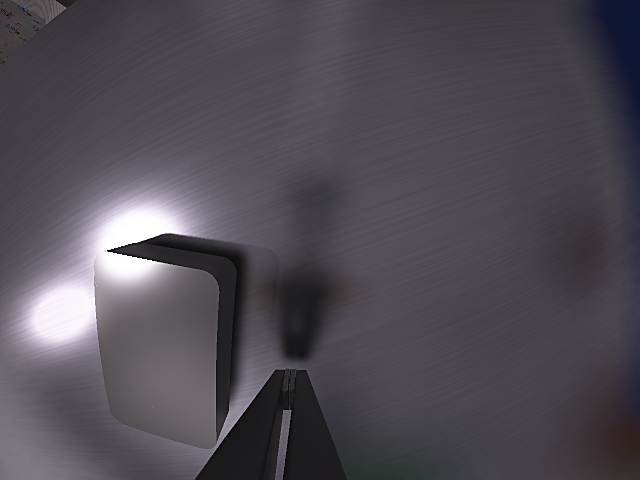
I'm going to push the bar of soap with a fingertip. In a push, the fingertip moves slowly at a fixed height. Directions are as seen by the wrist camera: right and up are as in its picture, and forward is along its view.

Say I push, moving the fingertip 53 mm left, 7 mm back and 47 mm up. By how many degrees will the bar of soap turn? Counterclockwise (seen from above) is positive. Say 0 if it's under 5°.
40

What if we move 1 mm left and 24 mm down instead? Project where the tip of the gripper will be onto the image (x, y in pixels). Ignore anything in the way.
[290, 427]

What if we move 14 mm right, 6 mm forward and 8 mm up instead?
[326, 353]

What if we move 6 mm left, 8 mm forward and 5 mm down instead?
[279, 380]

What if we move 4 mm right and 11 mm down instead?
[302, 402]
